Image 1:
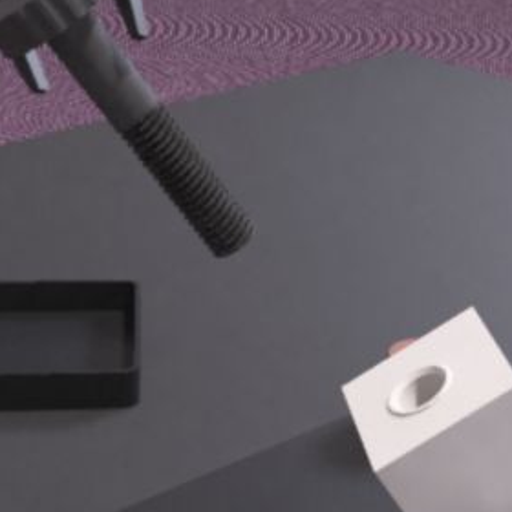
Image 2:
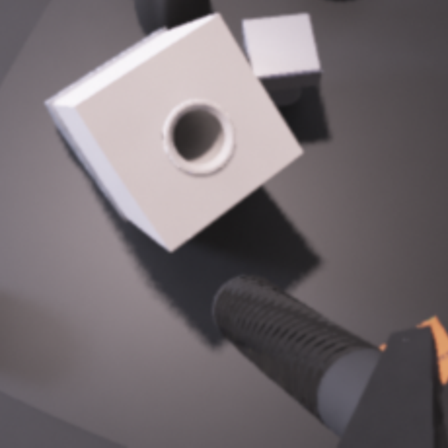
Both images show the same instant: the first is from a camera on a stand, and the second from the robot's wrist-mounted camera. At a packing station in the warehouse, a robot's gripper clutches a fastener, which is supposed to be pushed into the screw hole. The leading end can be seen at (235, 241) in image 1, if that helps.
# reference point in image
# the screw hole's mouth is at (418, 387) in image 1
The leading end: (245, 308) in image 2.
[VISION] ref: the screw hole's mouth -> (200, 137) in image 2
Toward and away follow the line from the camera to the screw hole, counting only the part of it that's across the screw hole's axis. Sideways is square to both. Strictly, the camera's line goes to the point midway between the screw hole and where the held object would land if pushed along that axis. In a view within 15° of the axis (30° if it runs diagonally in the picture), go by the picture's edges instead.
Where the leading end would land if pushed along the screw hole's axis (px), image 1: (337, 386)
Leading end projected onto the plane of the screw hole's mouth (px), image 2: (173, 254)
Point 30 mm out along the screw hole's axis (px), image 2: (225, 141)
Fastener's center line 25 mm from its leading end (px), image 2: (283, 337)
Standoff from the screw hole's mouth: 7.84 cm

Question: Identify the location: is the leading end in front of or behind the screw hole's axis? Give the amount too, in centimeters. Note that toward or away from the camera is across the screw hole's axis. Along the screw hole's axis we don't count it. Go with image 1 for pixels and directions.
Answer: Behind, 3.61 cm

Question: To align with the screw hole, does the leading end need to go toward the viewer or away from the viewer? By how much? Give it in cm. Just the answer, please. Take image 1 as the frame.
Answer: Toward, 3.61 cm

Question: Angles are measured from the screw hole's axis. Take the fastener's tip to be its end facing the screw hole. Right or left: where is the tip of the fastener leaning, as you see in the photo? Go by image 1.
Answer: right

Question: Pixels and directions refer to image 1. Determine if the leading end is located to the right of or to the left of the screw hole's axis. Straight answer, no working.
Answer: Left
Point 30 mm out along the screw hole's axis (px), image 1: (380, 331)

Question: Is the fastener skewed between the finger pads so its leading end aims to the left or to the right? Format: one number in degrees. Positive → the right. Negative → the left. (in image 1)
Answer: 2
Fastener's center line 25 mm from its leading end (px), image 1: (197, 192)
